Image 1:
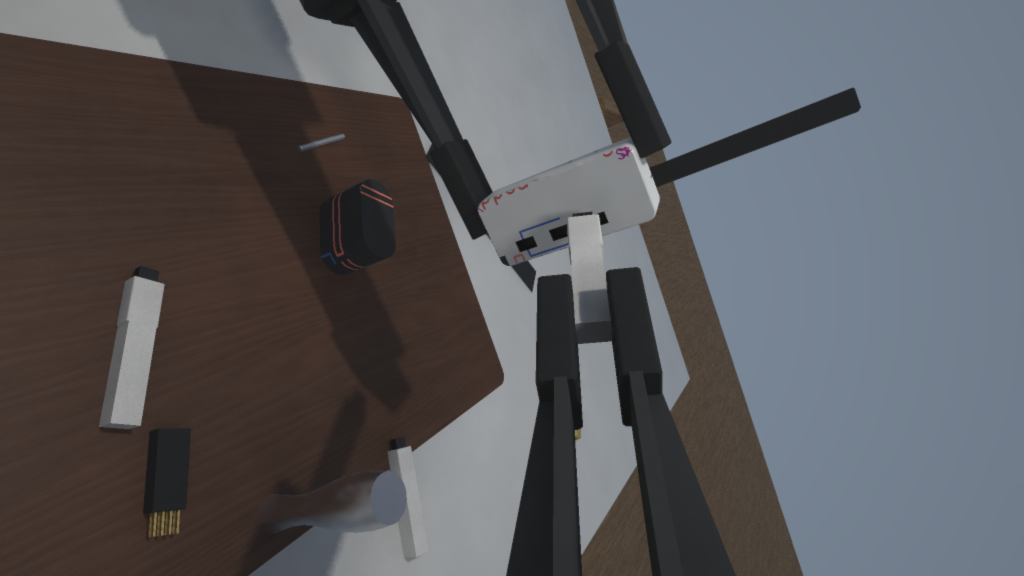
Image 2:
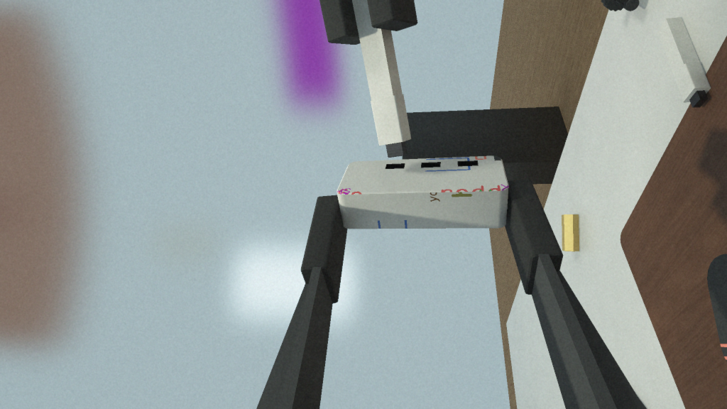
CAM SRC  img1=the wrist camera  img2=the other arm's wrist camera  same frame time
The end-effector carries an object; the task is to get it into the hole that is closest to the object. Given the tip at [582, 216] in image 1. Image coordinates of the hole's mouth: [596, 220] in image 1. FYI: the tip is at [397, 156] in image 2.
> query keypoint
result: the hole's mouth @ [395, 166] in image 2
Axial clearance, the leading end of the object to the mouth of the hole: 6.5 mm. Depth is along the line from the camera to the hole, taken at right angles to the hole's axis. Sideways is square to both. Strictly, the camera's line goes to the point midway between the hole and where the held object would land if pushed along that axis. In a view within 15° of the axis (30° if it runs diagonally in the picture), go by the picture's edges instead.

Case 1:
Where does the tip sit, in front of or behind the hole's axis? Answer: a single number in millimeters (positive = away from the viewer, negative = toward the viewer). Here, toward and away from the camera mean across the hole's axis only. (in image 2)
-4.6

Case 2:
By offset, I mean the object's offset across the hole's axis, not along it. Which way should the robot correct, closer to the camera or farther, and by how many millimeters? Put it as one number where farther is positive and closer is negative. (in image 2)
+4.6 mm

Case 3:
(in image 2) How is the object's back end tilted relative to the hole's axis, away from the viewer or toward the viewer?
Away

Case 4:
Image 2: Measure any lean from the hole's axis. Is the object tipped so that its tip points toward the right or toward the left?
Its tip points toward the right.

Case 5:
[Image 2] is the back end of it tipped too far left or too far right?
left

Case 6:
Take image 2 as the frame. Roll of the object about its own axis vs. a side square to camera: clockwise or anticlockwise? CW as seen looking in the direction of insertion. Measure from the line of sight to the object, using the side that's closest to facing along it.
Clockwise

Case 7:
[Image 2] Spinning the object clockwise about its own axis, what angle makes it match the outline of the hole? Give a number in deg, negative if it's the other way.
-18.6

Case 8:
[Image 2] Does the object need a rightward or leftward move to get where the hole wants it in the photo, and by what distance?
Leftward, 1.4 mm

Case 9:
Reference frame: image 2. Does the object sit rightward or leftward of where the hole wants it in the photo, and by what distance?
Rightward, 1.4 mm
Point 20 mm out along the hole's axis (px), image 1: [585, 240]
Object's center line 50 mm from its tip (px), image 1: [592, 314]
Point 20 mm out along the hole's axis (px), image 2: [390, 118]
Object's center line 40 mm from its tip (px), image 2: [377, 47]
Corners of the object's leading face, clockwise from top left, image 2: [388, 157], [392, 156], [407, 154], [403, 155]
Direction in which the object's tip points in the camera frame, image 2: [0.20, 0.96, 0.20]
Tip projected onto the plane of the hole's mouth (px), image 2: [399, 171]
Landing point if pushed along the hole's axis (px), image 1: [586, 210]
